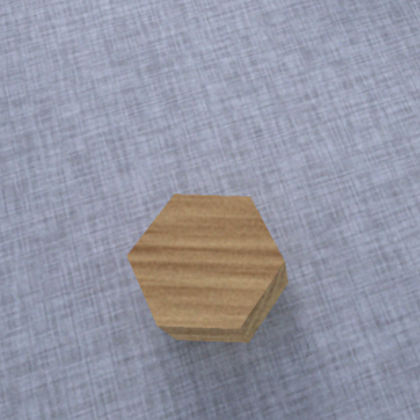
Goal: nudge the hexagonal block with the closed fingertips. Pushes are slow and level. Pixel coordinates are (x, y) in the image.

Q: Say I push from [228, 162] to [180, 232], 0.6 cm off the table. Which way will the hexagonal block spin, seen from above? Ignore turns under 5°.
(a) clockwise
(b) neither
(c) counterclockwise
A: c
